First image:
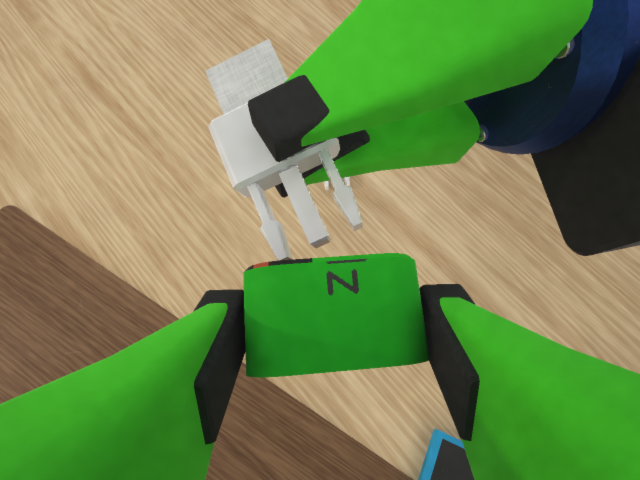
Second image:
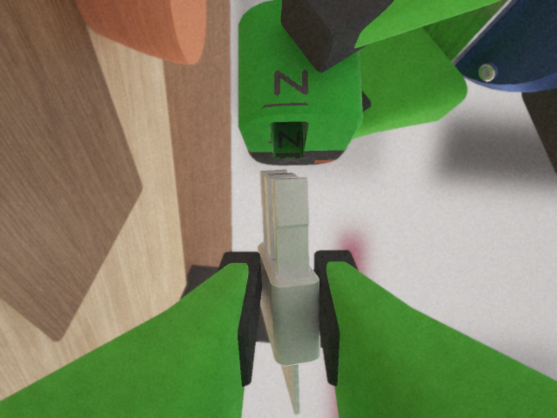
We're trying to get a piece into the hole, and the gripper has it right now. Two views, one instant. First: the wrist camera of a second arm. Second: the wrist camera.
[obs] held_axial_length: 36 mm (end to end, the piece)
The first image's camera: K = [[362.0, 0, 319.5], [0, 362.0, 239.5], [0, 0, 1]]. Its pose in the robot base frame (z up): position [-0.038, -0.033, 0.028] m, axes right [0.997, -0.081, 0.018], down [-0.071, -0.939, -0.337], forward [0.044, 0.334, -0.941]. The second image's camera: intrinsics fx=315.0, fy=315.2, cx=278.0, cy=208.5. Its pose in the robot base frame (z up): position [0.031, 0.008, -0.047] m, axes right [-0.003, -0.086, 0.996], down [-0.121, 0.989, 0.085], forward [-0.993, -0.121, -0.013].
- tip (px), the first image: (321, 243)
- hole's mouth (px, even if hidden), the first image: (335, 267)
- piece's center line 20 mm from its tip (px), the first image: (286, 165)
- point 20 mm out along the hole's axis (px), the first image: (327, 180)
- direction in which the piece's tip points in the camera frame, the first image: [0.40, 0.90, -0.19]
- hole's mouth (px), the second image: (288, 143)
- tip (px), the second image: (280, 174)
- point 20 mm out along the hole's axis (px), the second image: (290, 241)
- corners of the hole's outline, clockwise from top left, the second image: (268, 122), (309, 121), (302, 158), (273, 159)
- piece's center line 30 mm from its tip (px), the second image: (285, 304)
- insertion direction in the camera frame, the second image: [-0.02, -0.99, 0.12]
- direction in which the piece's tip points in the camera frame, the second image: [-0.04, -0.98, -0.21]
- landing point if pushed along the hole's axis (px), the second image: (280, 147)
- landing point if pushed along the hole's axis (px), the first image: (323, 269)
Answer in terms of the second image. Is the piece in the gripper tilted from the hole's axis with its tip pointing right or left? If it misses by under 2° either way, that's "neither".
neither
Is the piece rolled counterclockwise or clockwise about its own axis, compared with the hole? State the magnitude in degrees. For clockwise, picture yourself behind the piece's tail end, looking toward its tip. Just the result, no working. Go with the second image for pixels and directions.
clockwise, 11°
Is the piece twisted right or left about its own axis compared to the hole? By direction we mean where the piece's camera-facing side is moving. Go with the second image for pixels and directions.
right
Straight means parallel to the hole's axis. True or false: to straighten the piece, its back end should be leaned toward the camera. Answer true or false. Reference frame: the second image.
true
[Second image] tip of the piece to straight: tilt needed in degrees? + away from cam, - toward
+19°
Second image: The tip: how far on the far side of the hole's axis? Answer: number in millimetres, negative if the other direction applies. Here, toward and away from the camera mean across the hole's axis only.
2
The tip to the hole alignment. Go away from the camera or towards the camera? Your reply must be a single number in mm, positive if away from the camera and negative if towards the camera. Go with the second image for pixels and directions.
-2
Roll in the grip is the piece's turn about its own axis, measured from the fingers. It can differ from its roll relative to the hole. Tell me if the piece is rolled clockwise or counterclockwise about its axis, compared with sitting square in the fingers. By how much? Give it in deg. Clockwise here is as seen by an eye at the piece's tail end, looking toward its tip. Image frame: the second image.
clockwise, 12°
